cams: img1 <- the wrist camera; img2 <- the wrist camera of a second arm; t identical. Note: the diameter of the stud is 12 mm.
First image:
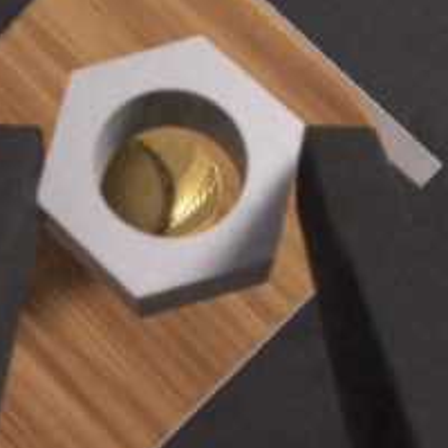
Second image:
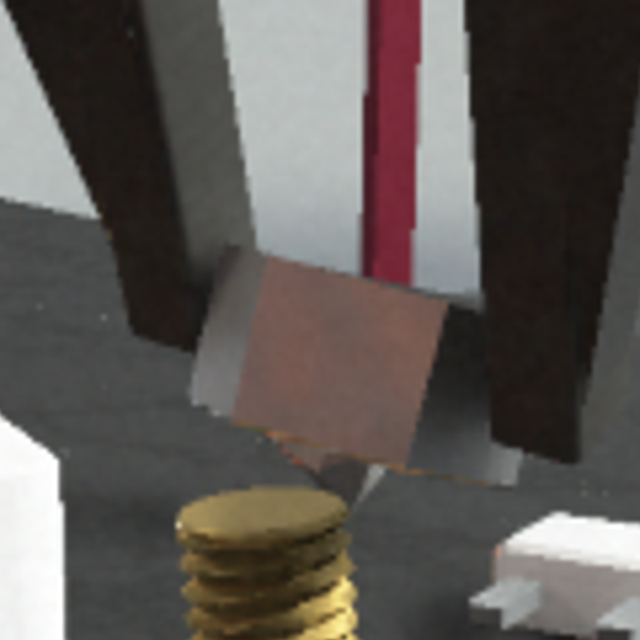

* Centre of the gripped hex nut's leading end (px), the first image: (170, 195)
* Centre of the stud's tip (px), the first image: (104, 197)
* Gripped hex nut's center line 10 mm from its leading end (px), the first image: (170, 162)
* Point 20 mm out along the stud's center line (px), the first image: (40, 204)
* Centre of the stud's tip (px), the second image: (261, 508)
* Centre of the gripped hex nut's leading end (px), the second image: (348, 444)
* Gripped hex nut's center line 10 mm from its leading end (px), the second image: (386, 290)
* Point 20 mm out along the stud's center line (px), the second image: (231, 198)
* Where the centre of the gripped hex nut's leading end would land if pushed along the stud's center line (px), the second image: (354, 515)
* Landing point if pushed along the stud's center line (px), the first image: (180, 193)
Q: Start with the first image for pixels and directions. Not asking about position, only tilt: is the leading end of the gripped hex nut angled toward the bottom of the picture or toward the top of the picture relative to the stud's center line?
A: Down
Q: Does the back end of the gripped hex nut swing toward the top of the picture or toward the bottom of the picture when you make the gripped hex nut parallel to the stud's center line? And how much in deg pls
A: Down, 17°
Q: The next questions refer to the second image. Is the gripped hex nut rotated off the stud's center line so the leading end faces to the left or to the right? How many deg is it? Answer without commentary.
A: Left, 18°
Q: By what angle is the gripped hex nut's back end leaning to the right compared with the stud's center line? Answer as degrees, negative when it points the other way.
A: 18
